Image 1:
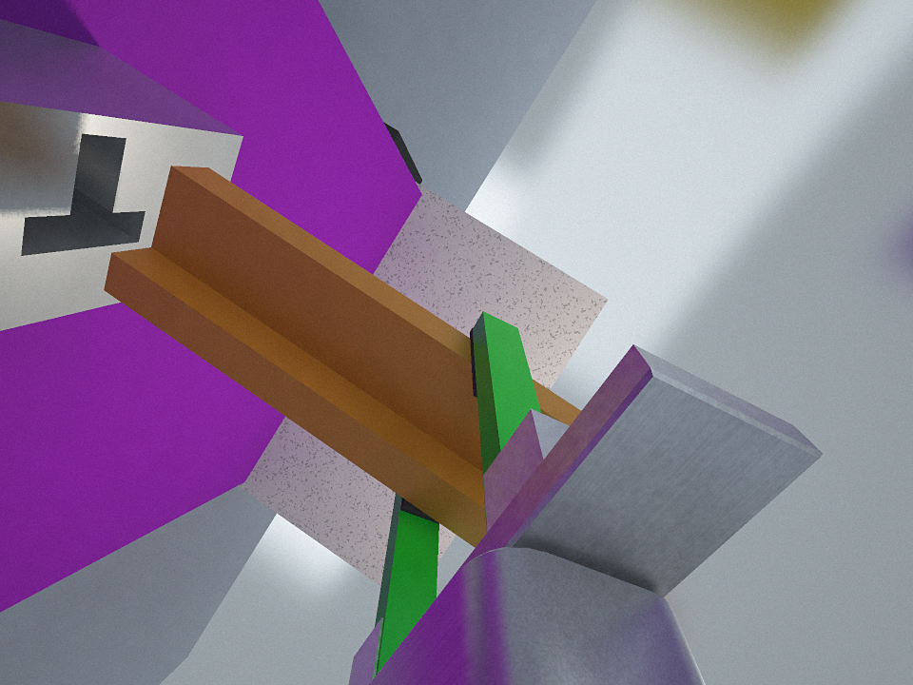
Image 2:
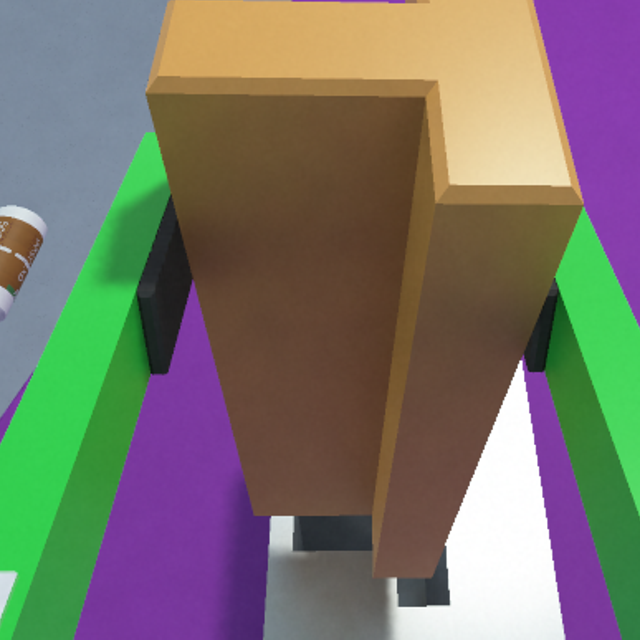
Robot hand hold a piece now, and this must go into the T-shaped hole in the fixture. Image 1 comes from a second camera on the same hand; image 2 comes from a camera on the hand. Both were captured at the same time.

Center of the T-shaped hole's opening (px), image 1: [95, 195]
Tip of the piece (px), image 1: [172, 223]
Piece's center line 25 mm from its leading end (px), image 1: [233, 264]
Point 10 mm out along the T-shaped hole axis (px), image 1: [118, 210]
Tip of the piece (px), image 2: [341, 485]
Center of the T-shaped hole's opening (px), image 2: [369, 520]
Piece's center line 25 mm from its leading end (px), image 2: [342, 447]
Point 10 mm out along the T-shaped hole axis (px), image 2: [369, 509]
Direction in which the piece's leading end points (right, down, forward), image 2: [-0.03, 0.66, 0.75]
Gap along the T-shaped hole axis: 31.4 mm
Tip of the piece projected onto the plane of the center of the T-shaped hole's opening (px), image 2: [342, 522]
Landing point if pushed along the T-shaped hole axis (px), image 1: [97, 174]

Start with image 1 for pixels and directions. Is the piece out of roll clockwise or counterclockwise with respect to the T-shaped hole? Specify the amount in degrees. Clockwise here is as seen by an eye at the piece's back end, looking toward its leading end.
0.0 deg

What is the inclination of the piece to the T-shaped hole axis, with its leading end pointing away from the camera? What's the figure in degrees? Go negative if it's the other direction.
-0.4

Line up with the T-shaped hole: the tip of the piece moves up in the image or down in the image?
Down

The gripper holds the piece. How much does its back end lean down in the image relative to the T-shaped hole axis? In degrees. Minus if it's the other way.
0.6

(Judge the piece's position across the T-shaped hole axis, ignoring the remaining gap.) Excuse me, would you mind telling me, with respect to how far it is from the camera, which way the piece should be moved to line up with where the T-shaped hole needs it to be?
Farther from the camera

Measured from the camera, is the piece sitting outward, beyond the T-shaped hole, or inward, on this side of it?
Inward
